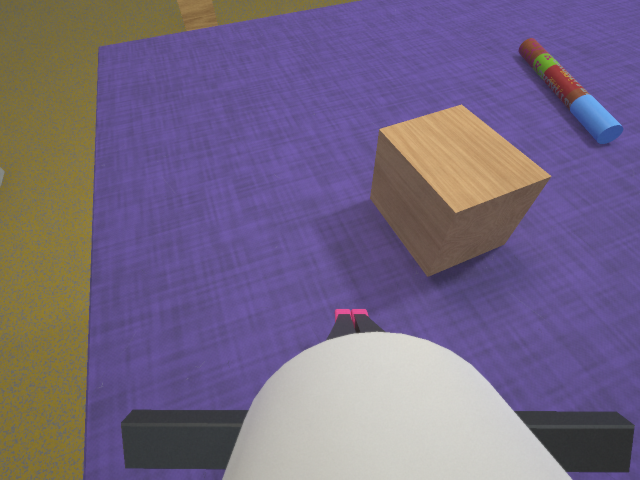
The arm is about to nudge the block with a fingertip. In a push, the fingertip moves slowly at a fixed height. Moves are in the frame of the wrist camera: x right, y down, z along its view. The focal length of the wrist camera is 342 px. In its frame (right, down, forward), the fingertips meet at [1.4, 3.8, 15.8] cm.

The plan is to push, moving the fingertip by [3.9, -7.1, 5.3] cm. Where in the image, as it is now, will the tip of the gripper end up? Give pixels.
[405, 186]

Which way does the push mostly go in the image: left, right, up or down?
up

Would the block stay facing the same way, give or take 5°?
No.

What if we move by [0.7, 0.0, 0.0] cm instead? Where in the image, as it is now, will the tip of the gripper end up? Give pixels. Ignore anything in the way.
[365, 322]

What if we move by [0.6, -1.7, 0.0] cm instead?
[362, 285]

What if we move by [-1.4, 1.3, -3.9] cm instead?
[320, 386]
